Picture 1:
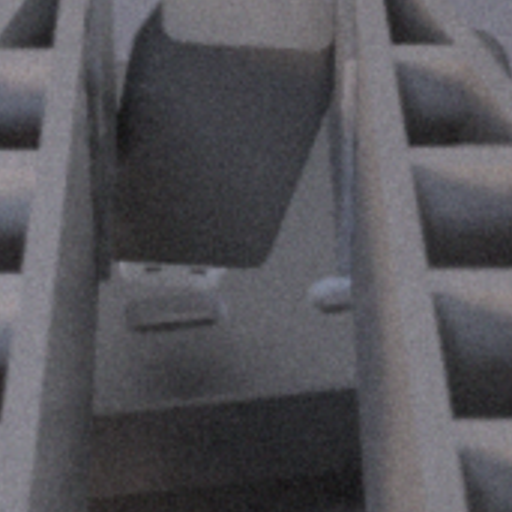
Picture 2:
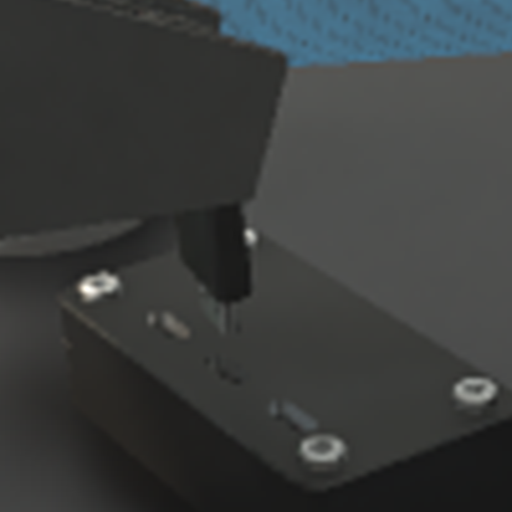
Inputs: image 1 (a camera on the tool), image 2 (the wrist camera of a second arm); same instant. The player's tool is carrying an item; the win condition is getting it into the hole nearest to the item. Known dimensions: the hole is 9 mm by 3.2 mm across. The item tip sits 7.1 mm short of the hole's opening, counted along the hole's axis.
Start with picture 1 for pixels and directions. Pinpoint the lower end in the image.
(170, 272)
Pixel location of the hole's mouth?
(173, 312)
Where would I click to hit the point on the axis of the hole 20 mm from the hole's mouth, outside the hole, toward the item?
(167, 190)
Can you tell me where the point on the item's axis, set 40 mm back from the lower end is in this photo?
(244, 29)
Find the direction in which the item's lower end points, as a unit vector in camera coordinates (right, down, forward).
[-0.13, 0.52, 0.85]
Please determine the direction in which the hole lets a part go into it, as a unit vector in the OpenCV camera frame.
[0.02, 0.60, 0.80]
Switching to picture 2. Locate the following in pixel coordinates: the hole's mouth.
(227, 368)
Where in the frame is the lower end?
(222, 320)
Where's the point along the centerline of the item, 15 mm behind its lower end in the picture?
(209, 224)
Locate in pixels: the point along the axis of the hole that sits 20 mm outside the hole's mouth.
(214, 229)
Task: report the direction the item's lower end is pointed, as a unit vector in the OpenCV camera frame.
[0.11, 0.77, 0.63]
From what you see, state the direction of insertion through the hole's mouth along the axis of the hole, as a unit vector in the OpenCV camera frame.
[0.09, 0.87, 0.49]
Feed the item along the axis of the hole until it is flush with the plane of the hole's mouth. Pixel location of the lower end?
(226, 368)
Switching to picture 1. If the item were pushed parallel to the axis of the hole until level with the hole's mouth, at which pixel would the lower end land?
(173, 313)
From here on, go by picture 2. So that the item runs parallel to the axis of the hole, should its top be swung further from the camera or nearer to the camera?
Further
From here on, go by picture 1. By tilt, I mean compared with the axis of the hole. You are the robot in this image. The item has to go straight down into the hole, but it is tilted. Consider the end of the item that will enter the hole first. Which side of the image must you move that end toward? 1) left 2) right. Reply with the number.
2
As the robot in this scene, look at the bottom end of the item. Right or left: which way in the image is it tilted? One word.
left
